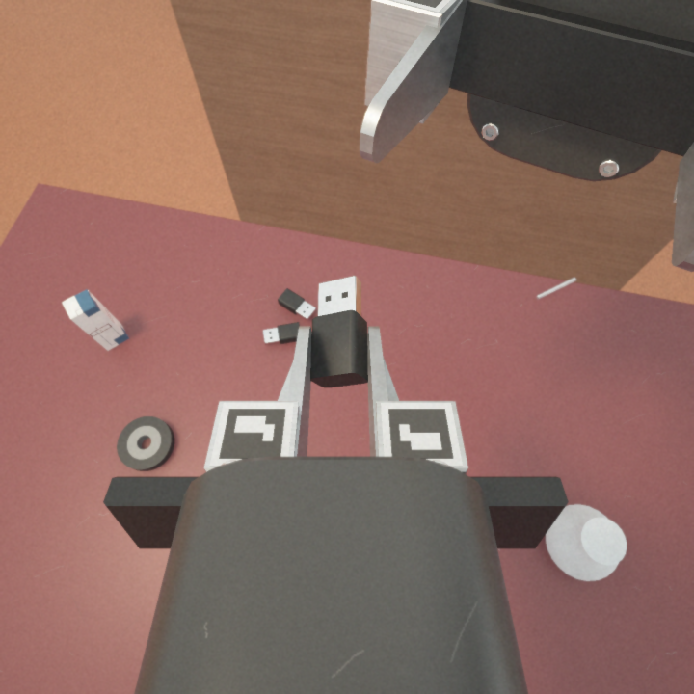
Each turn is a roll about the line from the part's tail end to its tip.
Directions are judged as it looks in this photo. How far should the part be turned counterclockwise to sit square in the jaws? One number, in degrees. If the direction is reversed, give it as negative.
-25
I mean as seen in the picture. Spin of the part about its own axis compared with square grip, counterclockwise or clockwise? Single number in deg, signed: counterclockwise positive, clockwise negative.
25
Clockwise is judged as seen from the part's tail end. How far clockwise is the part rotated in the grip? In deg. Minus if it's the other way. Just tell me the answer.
-25
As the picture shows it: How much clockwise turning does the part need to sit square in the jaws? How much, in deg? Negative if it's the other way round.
25
